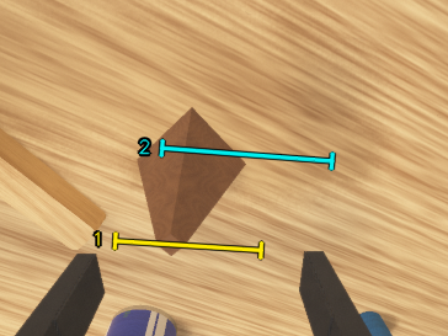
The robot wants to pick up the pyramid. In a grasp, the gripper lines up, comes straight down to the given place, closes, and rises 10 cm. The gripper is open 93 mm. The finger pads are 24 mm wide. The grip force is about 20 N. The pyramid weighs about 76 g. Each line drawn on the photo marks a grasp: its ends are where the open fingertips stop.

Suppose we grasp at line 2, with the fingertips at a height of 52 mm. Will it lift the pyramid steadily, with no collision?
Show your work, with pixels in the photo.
Open fingertips: (162, 148) and (332, 161)
Way in: clear.
The fingers overlap it by 15 mm from their tips.
They only catch its edge, so the first finger pushes it aside.
Answer: No.
